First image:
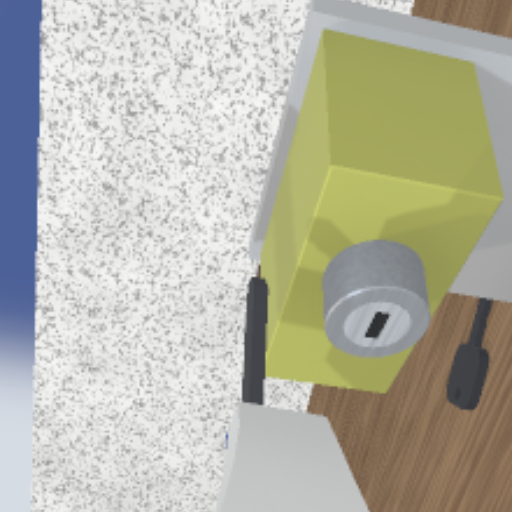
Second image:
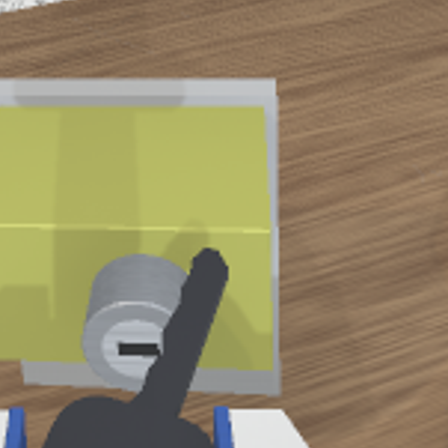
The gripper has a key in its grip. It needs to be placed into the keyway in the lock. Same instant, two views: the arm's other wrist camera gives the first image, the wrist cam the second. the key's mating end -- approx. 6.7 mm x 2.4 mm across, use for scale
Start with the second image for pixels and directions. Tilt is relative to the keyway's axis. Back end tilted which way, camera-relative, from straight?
Away from the camera.
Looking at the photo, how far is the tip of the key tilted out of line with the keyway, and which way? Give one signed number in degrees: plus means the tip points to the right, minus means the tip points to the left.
13.6°
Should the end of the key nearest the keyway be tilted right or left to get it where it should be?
left
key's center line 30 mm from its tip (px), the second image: (148, 414)
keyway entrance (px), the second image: (138, 349)
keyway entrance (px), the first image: (377, 325)
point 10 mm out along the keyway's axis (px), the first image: (380, 366)
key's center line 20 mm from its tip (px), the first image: (251, 393)
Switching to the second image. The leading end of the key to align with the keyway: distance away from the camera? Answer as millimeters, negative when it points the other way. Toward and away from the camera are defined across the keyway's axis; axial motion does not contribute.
27.5
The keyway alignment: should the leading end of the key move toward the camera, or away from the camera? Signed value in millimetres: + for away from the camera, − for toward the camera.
27.5
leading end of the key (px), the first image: (257, 280)
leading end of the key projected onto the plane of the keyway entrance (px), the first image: (257, 249)
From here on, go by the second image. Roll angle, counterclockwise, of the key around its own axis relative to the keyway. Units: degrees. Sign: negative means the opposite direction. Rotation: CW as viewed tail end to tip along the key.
-2.8
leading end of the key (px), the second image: (211, 254)
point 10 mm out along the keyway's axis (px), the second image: (132, 397)
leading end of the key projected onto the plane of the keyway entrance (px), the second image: (212, 224)
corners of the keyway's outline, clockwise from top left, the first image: (376, 311), (390, 313), (377, 338), (363, 336)
